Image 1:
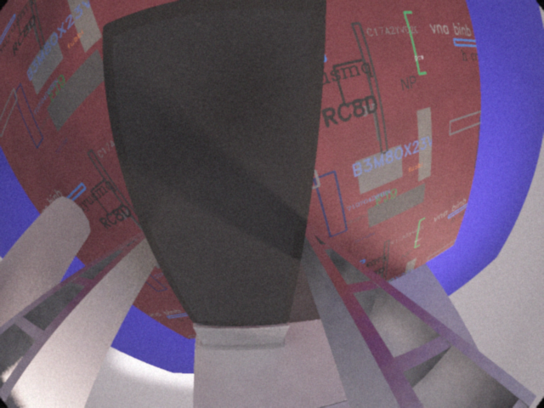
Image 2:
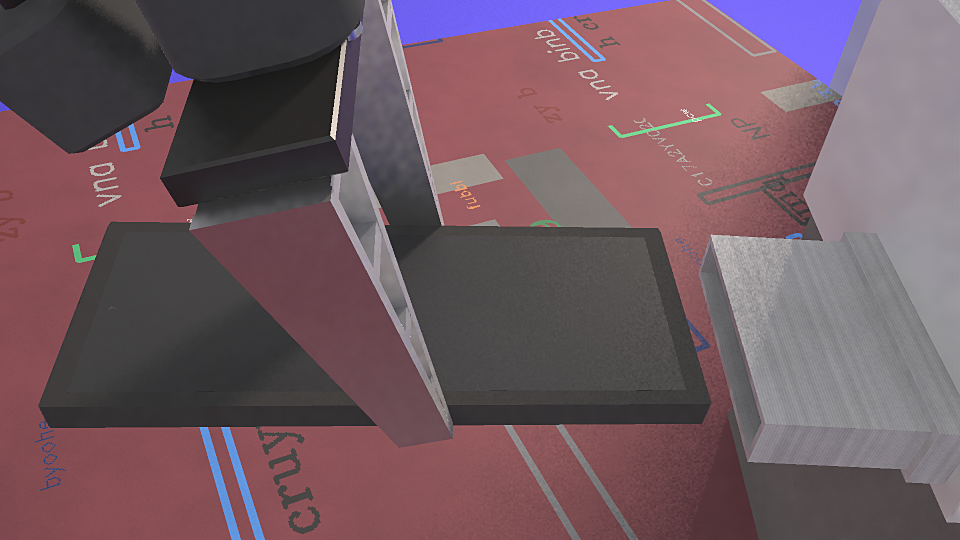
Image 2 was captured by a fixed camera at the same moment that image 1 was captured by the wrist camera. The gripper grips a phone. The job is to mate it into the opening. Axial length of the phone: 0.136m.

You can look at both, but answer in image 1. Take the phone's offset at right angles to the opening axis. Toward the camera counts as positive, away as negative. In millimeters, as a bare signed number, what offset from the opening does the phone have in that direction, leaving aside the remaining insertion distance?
6.4
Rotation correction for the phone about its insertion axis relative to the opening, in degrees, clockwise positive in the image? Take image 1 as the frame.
-2
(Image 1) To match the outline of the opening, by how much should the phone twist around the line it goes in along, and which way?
Anticlockwise, 2°.
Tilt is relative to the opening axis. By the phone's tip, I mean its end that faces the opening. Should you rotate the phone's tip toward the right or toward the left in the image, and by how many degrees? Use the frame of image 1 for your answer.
Toward the left, 4°
